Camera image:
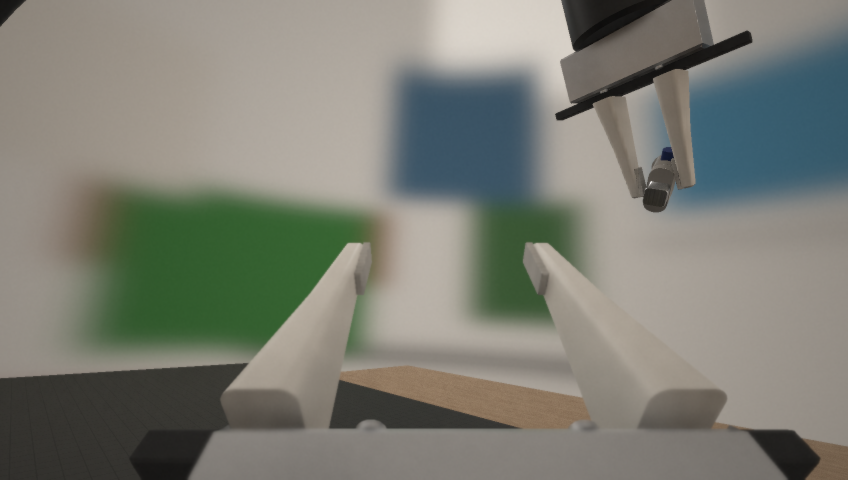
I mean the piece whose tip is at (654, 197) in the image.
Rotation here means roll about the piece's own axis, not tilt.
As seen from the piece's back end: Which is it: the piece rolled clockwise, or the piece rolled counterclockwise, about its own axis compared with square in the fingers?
counterclockwise
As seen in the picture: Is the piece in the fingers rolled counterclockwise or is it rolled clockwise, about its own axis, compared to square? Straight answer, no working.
clockwise
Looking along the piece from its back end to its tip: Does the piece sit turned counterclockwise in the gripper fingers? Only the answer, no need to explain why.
yes
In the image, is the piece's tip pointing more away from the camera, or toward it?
toward
